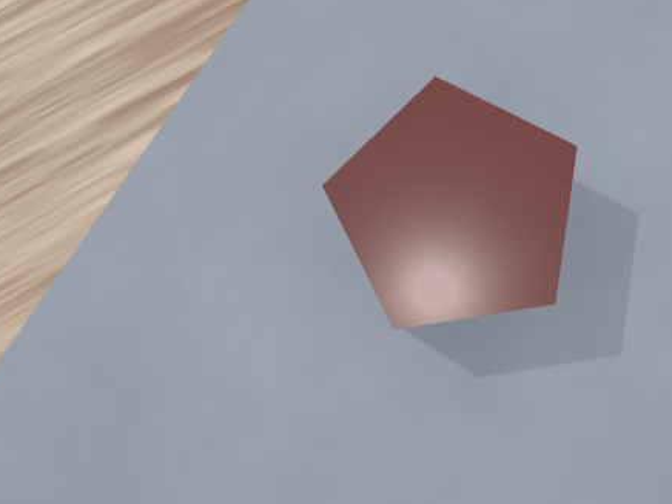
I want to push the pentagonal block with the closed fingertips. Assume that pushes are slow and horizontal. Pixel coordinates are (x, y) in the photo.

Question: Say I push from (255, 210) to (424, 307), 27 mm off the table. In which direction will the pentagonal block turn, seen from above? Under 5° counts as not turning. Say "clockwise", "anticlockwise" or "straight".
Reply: anticlockwise
